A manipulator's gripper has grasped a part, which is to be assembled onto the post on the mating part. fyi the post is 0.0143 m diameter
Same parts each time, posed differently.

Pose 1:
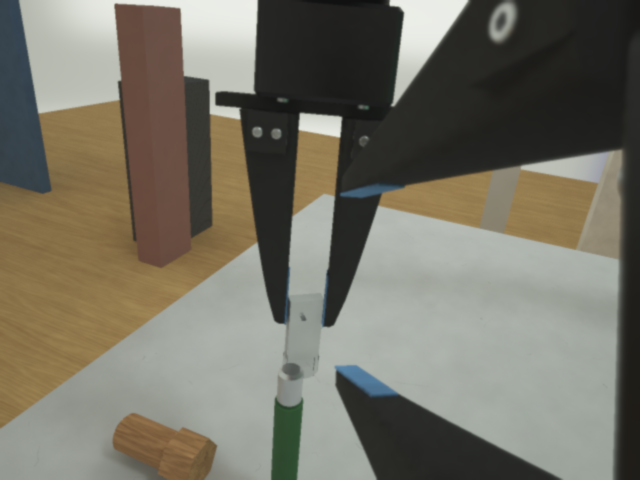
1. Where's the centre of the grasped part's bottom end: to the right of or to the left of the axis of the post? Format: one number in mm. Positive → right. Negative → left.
5.0

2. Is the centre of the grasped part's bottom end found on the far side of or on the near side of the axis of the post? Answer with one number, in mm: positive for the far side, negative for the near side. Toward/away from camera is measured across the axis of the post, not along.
-0.3

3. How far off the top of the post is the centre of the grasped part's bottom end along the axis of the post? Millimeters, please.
1.8 mm

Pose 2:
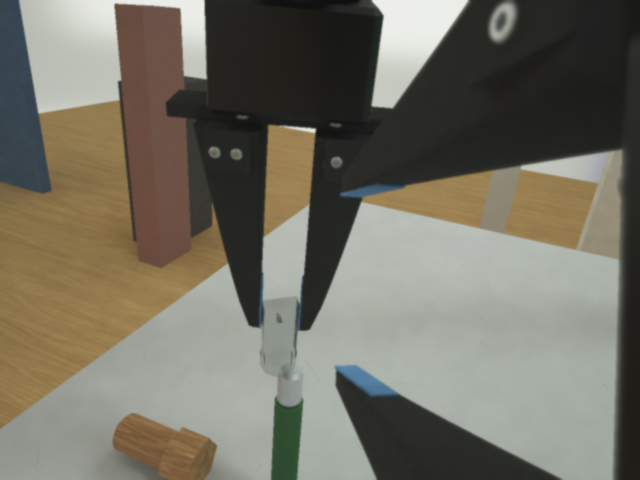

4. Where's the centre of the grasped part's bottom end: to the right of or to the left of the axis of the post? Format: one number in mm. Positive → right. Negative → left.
-7.3

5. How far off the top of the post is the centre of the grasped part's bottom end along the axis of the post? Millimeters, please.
4.4 mm

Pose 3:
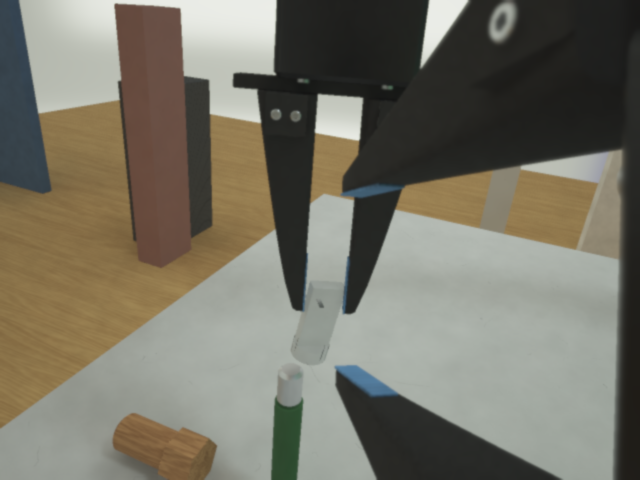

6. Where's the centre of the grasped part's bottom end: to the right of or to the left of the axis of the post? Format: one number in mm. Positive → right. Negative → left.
8.8

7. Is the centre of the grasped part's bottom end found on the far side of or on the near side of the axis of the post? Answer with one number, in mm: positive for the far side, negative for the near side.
0.3

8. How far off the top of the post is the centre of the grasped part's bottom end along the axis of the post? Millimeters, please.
11.5 mm

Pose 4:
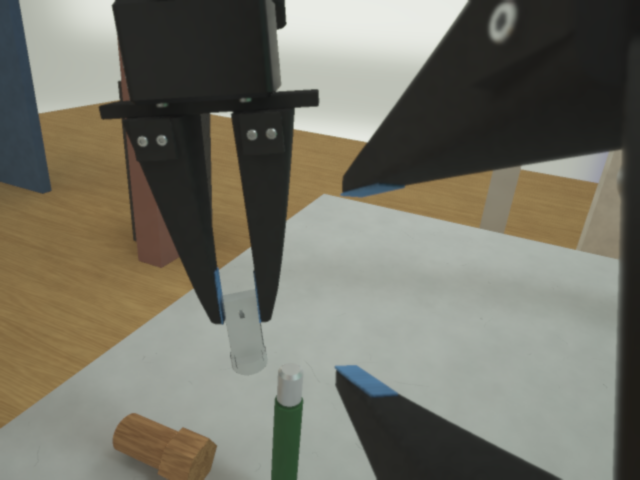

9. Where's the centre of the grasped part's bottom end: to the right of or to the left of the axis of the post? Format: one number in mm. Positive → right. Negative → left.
-22.7

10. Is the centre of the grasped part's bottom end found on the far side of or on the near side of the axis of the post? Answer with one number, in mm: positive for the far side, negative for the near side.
2.5

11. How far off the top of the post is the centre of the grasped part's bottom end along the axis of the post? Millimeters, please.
1.5 mm

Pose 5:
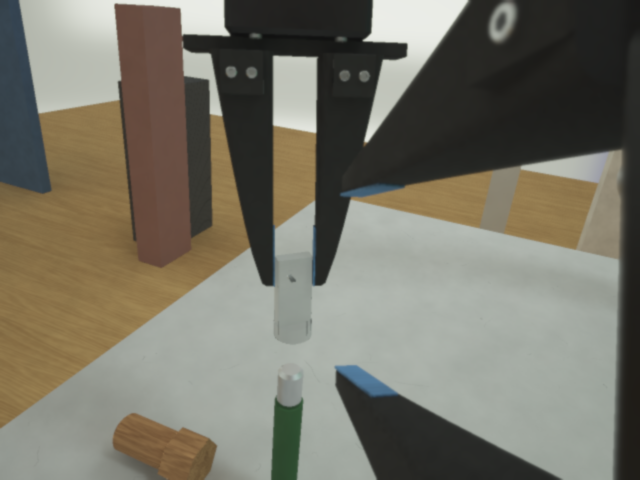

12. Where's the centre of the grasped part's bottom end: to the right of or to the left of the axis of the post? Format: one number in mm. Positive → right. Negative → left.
-0.3

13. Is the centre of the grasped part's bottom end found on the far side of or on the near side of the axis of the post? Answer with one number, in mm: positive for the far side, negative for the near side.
-3.8

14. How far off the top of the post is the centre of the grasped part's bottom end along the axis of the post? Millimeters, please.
26.6 mm
